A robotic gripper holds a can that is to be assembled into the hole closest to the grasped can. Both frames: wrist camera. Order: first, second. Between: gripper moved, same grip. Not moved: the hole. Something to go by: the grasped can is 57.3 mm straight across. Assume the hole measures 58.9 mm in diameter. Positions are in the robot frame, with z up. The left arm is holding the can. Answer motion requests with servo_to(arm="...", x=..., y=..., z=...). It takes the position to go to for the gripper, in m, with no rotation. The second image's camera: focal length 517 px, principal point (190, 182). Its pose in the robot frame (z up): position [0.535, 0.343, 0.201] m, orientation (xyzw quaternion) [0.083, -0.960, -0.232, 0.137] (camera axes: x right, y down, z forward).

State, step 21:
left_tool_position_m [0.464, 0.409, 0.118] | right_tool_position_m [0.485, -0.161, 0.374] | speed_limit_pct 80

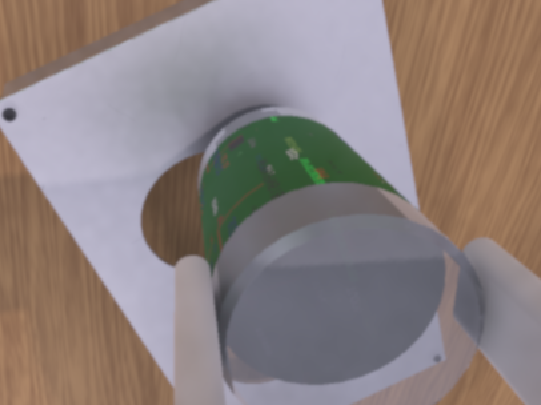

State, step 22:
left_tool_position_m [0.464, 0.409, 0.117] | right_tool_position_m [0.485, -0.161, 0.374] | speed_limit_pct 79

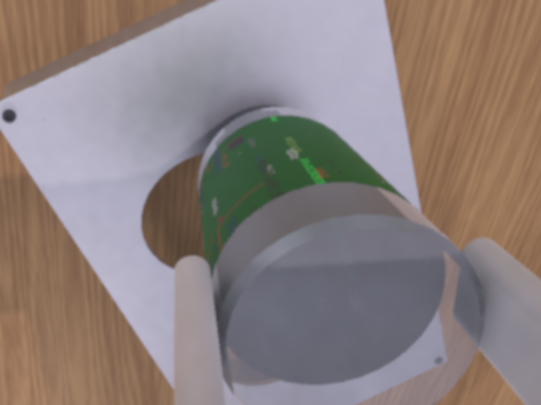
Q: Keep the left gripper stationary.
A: servo_to(arm="left", x=0.464, y=0.409, z=0.117)

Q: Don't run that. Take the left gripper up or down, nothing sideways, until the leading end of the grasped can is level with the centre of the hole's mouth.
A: servo_to(arm="left", x=0.464, y=0.409, z=0.105)
